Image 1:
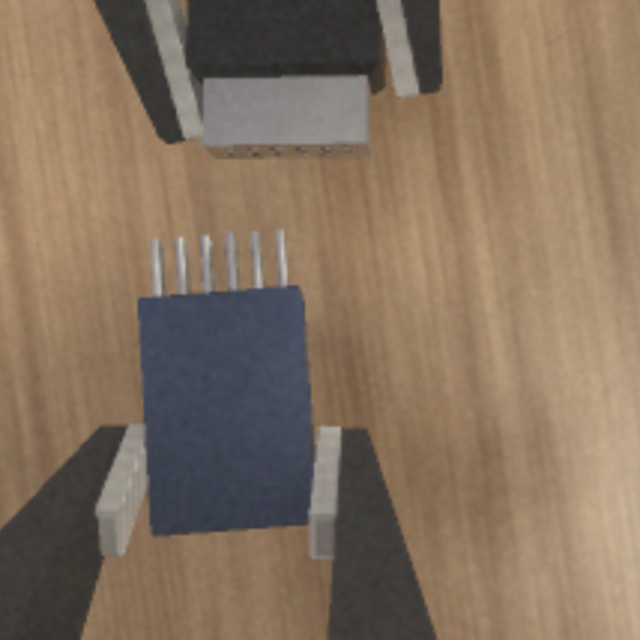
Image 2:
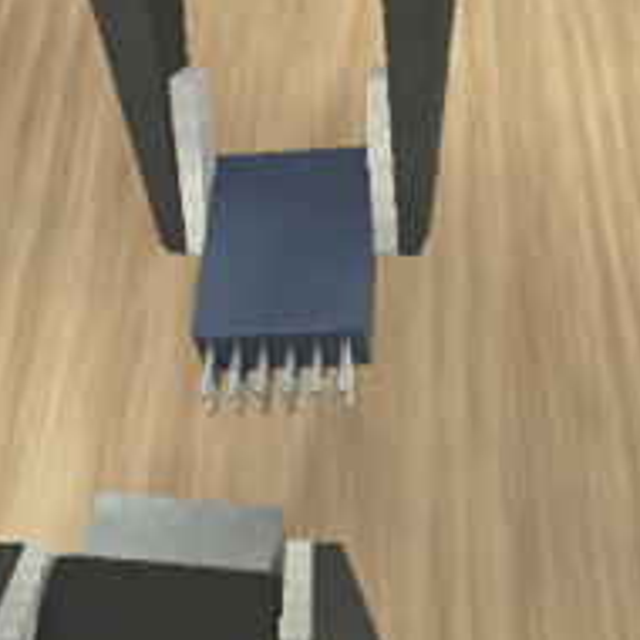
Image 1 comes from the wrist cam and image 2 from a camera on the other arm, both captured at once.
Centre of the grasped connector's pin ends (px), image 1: [218, 237]
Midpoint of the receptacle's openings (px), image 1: [288, 151]
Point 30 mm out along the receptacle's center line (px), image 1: [286, 435]
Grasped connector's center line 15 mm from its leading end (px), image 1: [228, 384]
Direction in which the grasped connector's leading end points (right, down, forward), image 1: [-0.08, -0.99, 0.11]
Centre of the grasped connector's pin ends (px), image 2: [276, 403]
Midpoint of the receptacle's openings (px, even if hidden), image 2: [195, 521]
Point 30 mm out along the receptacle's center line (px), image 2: [255, 281]
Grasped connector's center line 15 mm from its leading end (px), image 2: [289, 277]
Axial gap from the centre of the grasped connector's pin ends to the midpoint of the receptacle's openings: 10 mm
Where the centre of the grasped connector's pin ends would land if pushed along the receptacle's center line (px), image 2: [256, 491]
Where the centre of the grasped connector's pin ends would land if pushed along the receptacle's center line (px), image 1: [219, 140]
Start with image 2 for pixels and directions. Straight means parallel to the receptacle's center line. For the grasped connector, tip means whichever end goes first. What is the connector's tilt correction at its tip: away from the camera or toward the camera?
The tip needs 1.9° toward the camera.
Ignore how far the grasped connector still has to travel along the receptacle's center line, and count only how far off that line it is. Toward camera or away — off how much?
7 mm toward the camera.
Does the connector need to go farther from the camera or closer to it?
Farther from the camera, by 7 mm.
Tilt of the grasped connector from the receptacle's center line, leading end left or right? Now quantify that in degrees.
5.6° right
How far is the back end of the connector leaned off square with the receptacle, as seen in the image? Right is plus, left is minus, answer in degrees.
-5.6°
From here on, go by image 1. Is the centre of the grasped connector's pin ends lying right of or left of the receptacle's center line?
Left
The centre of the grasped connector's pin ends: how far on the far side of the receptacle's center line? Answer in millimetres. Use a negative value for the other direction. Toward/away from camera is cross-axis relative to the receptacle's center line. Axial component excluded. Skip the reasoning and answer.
-4
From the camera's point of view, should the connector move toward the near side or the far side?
Toward the far side.
